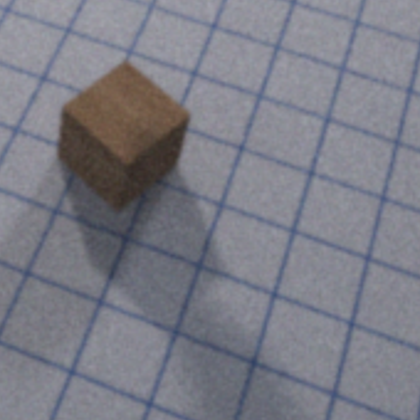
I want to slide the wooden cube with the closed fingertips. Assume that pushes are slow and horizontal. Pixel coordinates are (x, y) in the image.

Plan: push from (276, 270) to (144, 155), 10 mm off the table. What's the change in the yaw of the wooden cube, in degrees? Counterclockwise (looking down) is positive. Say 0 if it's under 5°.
0
